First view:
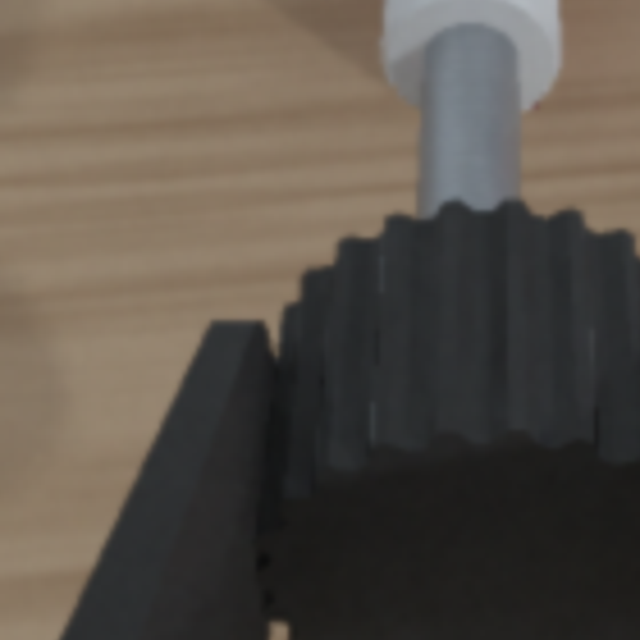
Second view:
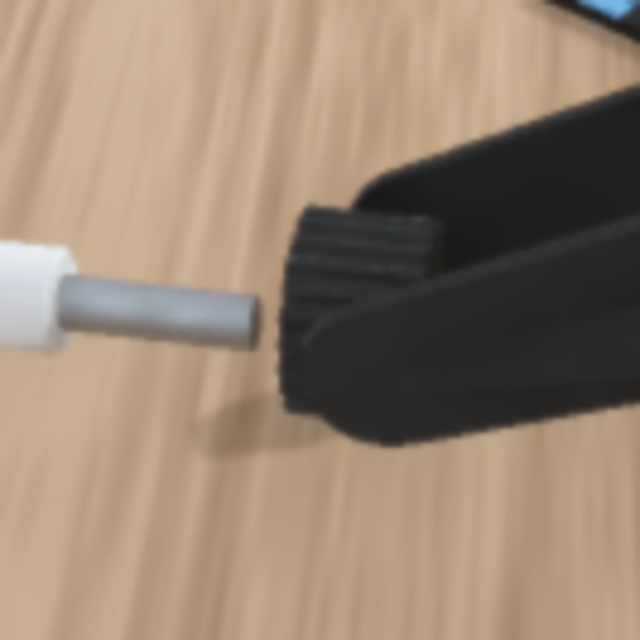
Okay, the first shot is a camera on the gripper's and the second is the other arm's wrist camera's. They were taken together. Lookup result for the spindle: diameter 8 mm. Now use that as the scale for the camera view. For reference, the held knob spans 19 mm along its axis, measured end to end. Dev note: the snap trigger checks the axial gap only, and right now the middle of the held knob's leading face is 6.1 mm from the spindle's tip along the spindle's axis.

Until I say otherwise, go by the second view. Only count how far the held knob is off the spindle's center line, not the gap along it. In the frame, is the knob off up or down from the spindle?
up

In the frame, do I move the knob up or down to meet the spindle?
down

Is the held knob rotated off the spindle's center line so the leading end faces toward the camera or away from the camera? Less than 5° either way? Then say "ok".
ok
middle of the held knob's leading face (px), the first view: [490, 353]
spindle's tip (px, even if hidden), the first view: [467, 307]
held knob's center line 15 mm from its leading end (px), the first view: [491, 534]
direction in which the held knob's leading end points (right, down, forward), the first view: [0.00, -0.68, 0.73]
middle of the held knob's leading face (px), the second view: [299, 310]
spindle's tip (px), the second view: [255, 323]
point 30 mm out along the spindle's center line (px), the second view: [464, 347]
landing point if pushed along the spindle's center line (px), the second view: [257, 305]
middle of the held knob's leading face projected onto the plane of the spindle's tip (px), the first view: [490, 288]

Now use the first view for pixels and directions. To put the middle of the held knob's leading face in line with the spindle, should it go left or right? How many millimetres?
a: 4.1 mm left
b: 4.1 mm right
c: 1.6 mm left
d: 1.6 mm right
c
